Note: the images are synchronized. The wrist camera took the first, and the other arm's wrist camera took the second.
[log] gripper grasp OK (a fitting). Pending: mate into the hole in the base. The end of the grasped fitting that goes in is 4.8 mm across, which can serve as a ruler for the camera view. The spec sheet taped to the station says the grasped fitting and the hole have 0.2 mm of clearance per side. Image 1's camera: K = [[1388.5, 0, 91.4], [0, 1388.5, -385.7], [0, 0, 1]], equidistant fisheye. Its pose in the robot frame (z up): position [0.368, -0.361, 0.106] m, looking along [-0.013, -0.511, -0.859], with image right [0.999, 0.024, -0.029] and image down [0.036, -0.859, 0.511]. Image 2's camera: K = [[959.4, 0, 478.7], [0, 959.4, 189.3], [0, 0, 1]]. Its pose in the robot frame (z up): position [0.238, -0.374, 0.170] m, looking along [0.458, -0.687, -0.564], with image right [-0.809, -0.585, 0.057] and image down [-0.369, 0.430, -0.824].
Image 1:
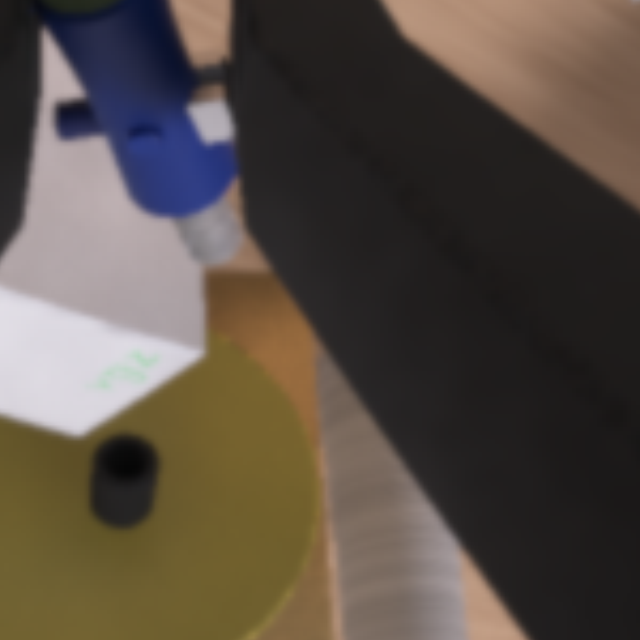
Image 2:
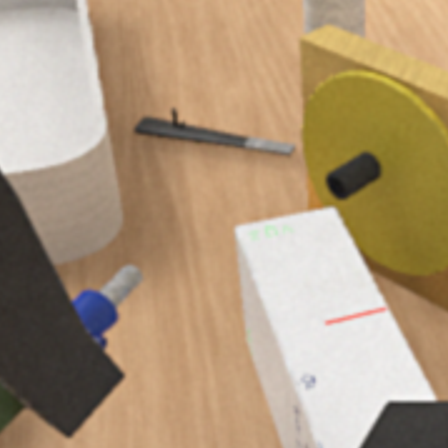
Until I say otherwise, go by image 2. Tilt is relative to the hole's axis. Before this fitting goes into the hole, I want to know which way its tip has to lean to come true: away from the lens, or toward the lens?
Toward the lens
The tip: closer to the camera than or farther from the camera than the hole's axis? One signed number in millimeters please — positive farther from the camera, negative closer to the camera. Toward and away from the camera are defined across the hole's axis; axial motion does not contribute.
0.7
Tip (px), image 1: (215, 242)
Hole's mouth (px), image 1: (125, 461)
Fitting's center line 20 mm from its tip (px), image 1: (152, 107)
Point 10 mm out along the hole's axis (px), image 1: (129, 425)
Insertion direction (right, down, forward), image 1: [-0.02, 0.86, 0.51]
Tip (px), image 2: (133, 274)
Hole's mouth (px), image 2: (336, 186)
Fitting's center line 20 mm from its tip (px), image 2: (70, 335)
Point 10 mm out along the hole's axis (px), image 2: (307, 204)
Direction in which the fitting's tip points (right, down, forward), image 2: [0.30, -0.50, 0.81]
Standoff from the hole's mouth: 54.8 mm
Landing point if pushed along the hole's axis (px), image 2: (320, 164)
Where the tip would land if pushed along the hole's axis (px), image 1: (170, 494)
